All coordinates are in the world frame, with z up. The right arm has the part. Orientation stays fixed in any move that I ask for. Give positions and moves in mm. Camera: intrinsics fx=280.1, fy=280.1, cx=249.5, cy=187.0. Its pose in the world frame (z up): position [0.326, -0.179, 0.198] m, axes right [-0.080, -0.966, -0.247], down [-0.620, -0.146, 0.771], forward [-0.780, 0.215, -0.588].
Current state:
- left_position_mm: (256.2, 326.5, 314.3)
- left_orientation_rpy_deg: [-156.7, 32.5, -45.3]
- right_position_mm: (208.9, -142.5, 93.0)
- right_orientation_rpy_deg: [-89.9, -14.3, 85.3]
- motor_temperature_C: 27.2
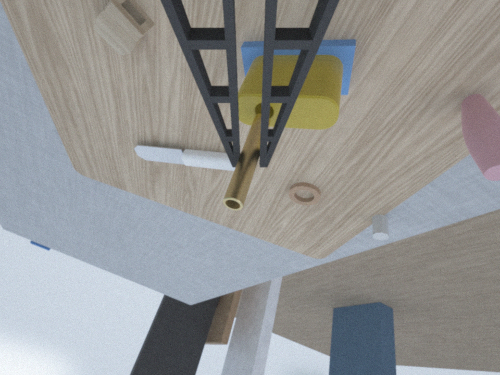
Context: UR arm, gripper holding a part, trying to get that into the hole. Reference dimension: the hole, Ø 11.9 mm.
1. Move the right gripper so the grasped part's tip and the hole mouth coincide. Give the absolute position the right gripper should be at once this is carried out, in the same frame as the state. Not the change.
(211.4, -142.5, 87.6)
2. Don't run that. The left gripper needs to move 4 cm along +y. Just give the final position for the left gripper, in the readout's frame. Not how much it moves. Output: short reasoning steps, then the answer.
Now at (256.2, 326.5, 314.3)
Move by (0.0, 40.0, 0.0)
x: 256.2 + 0.0 = 256.2
y: 326.5 + 40.0 = 366.5
z: 314.3 + 0.0 = 314.3
Answer: (256.2, 366.5, 314.3)
